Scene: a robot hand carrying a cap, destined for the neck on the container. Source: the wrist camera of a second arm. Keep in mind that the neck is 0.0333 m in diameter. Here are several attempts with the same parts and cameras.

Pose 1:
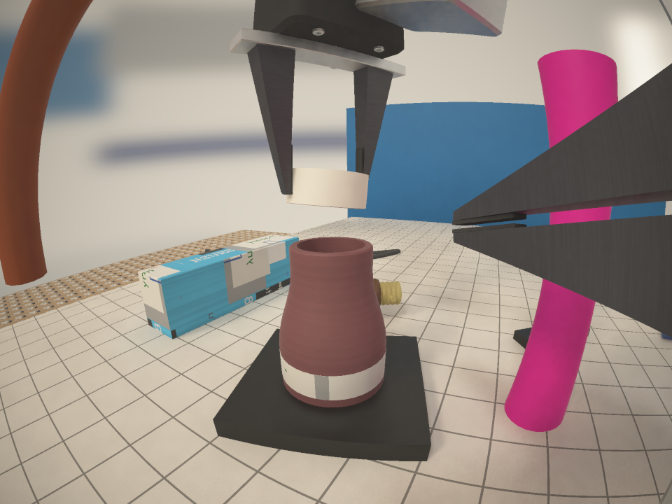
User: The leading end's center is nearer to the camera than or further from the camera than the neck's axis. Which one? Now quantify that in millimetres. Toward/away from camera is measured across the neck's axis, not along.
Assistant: 31.7 mm further
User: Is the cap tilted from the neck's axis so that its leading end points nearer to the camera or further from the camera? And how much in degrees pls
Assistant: 3 degrees nearer
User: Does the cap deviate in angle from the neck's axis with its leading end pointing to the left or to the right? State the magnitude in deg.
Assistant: 6 degrees left
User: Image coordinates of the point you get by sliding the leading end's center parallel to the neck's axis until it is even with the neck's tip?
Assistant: (326, 230)

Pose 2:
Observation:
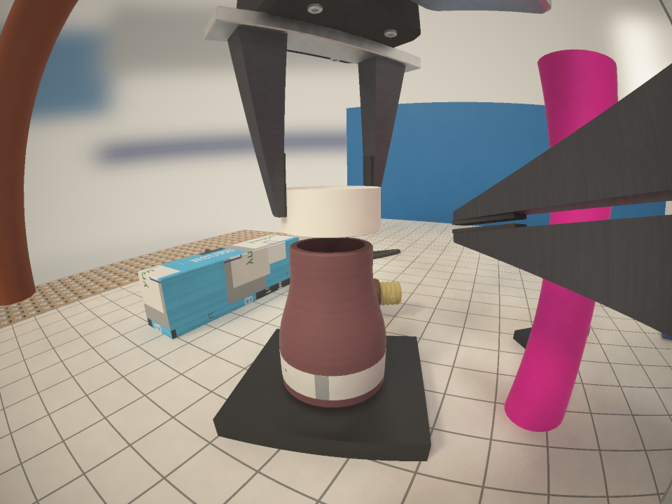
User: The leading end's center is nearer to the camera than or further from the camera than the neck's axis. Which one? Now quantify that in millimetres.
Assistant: 0.0 mm
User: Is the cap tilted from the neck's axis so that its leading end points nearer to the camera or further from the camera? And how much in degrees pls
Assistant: 0 degrees
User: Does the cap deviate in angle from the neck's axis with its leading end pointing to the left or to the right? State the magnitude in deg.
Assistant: 0 degrees
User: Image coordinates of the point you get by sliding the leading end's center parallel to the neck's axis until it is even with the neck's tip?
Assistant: (331, 244)

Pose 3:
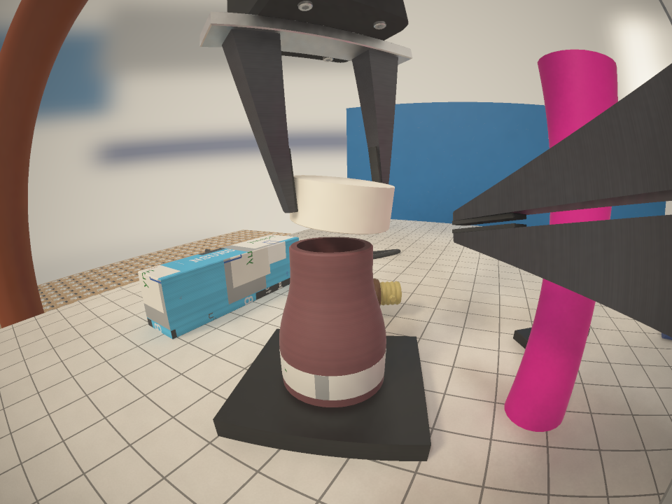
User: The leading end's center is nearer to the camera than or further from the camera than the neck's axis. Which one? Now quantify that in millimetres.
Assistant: 0.5 mm nearer
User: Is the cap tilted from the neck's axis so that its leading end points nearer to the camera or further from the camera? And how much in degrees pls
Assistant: 3 degrees further
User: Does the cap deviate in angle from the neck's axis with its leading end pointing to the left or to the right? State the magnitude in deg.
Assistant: 6 degrees left
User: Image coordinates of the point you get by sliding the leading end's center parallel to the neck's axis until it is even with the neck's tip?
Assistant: (339, 244)

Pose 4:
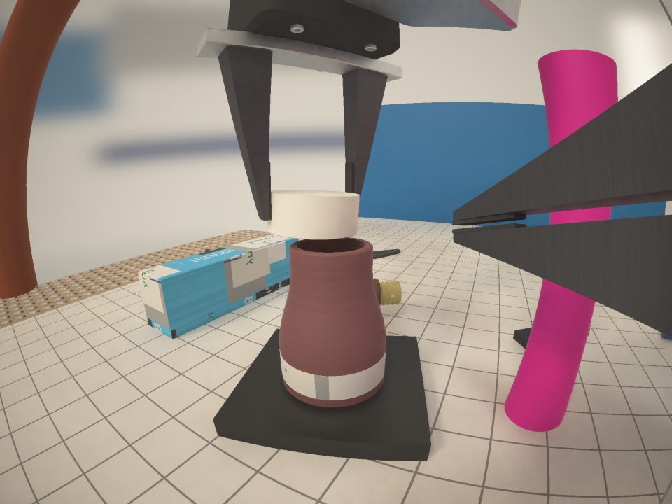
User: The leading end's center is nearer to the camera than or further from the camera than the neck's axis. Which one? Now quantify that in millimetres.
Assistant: 11.3 mm further
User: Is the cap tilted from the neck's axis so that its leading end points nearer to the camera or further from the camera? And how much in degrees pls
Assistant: 1 degree further
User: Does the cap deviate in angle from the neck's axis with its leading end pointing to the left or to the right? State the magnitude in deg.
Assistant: 3 degrees left
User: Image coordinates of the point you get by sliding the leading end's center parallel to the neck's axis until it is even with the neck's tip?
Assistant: (312, 239)

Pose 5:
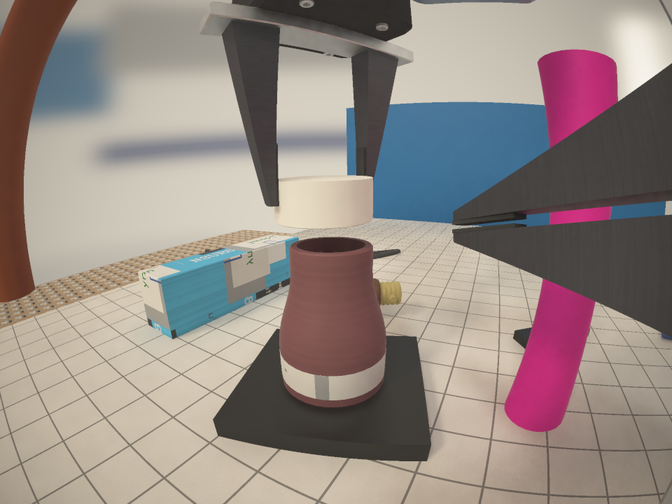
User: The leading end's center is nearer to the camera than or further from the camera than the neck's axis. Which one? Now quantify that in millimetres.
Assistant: 2.4 mm further
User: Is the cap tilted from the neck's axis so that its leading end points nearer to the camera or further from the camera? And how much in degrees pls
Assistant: 3 degrees further
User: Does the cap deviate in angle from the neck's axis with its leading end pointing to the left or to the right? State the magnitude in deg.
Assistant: 0 degrees
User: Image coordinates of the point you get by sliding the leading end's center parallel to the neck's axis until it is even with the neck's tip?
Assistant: (324, 243)

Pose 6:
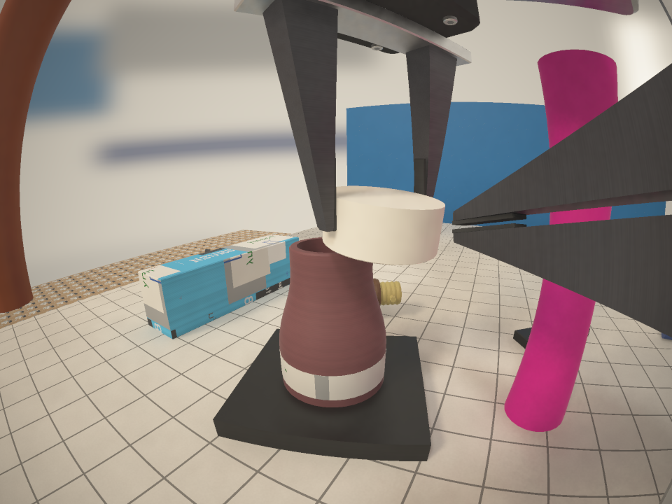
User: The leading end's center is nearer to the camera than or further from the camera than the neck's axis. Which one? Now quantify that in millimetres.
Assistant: 18.1 mm nearer
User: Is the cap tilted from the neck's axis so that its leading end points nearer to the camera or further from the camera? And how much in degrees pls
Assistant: 6 degrees further
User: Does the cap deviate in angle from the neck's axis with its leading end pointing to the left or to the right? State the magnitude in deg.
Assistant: 5 degrees left
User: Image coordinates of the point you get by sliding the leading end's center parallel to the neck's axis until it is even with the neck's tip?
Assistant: (379, 255)

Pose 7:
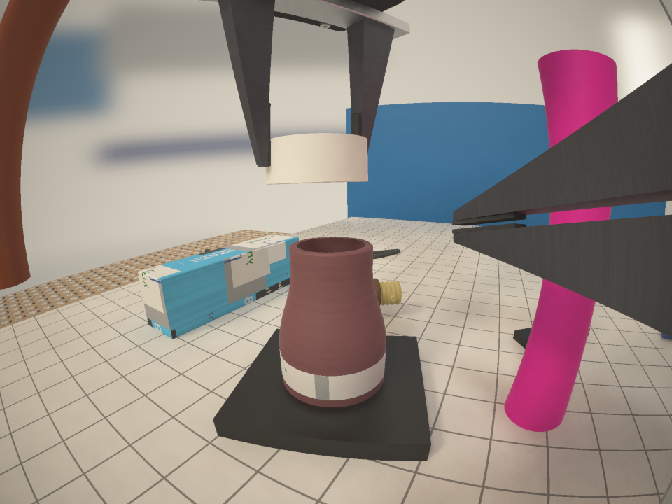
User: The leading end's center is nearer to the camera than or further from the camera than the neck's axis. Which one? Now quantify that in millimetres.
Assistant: 0.7 mm nearer
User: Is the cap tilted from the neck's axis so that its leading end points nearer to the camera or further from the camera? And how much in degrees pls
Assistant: 1 degree nearer
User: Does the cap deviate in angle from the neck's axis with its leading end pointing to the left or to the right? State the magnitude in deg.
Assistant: 1 degree right
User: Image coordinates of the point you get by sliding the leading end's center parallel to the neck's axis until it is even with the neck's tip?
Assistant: (318, 245)

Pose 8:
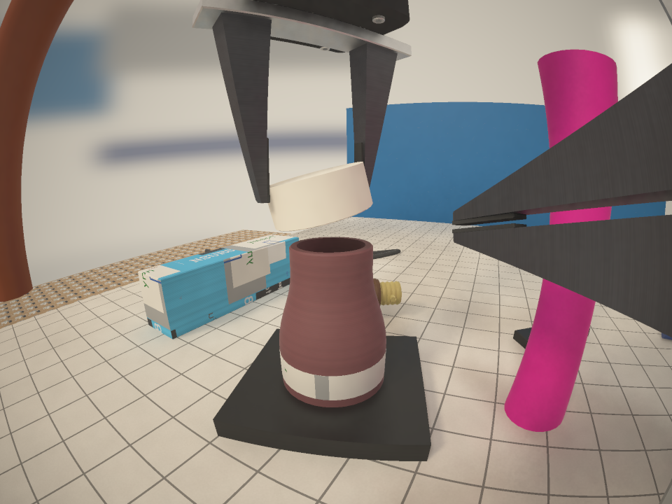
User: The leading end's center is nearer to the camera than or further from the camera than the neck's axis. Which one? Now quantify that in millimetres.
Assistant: 0.8 mm nearer
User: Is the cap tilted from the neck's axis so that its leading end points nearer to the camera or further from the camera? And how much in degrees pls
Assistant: 4 degrees further
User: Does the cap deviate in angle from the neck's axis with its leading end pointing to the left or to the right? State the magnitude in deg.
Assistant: 14 degrees right
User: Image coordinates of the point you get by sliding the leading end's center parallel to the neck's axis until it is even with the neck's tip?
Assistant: (324, 244)
